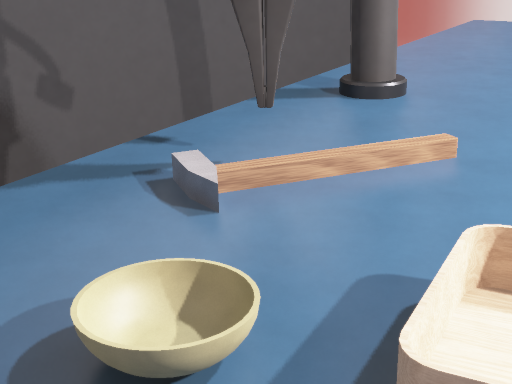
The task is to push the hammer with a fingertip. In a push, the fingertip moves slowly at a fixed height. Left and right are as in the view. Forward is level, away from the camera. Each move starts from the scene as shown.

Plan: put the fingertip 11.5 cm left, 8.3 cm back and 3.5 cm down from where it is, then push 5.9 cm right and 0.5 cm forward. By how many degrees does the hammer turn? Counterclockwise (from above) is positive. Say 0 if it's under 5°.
0

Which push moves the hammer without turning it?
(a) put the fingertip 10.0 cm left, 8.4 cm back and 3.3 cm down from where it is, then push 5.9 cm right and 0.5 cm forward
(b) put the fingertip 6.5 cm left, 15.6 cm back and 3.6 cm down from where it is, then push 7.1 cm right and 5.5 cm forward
(a)

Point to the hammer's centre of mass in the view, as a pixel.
[219, 174]

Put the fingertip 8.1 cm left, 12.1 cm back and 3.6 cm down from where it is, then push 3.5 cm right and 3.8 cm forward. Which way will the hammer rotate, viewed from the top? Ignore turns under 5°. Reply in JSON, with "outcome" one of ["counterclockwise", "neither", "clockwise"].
{"outcome": "neither"}

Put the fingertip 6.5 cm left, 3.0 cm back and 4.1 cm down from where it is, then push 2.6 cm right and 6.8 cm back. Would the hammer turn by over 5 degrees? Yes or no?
Yes

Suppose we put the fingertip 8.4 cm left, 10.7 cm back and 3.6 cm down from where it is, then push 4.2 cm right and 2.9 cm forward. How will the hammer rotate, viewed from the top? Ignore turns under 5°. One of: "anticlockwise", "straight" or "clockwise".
straight

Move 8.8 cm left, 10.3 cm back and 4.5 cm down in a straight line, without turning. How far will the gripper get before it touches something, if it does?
About 8.5 cm
